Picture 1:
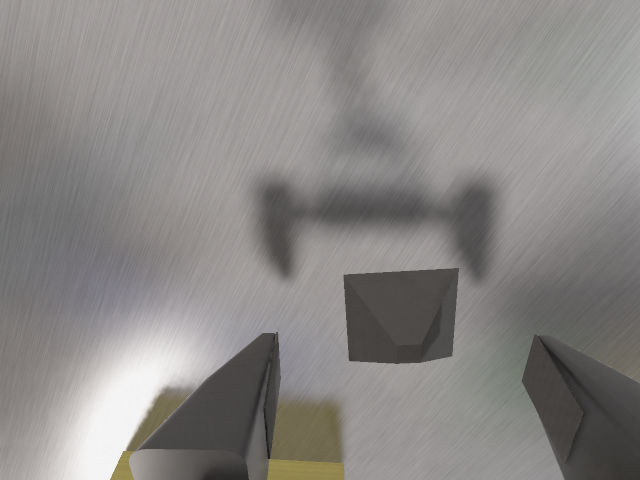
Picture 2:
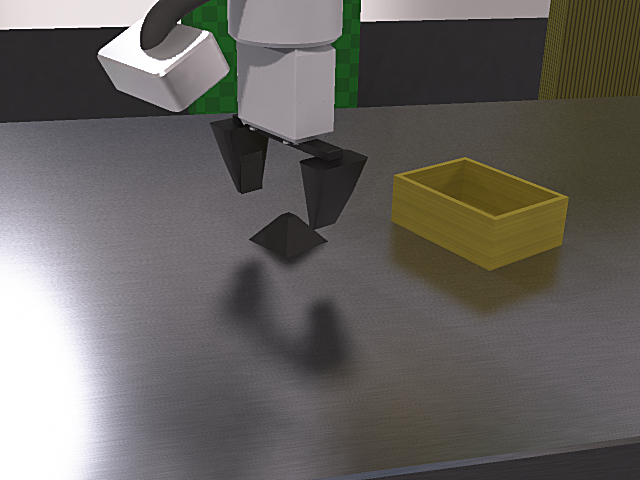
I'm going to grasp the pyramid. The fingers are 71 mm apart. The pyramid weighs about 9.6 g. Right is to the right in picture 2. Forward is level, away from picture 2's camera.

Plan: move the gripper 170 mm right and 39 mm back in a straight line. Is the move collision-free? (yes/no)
no
